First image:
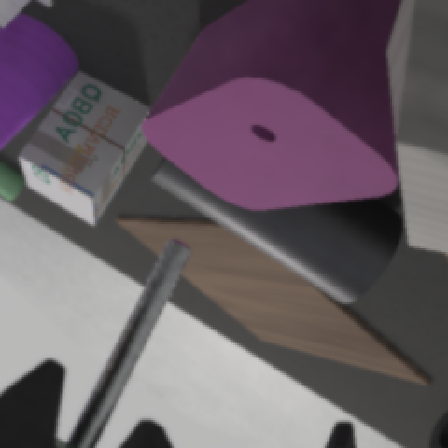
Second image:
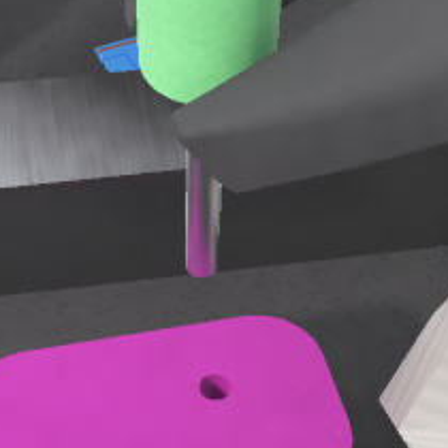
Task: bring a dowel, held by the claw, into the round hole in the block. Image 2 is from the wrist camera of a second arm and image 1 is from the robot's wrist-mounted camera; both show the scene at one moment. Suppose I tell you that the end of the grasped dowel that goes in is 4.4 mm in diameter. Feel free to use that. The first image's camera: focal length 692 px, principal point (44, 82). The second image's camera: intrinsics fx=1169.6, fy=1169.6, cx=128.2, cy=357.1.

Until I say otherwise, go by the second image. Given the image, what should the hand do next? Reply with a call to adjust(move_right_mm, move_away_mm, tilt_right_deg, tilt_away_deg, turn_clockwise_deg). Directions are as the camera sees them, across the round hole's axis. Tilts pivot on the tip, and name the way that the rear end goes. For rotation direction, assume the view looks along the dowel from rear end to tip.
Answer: adjust(3.2, -1.3, 1, 5, 0)
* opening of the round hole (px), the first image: (263, 133)
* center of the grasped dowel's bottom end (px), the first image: (181, 243)
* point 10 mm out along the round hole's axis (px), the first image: (239, 177)
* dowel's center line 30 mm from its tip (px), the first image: (99, 407)
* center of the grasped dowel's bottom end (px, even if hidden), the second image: (201, 267)
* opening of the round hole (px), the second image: (215, 387)
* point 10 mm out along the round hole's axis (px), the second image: (218, 346)
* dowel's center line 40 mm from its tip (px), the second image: (207, 43)
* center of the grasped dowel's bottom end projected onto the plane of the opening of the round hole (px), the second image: (194, 379)
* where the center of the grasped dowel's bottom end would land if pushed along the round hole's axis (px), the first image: (246, 128)

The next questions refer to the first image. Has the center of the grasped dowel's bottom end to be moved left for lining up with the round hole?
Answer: no
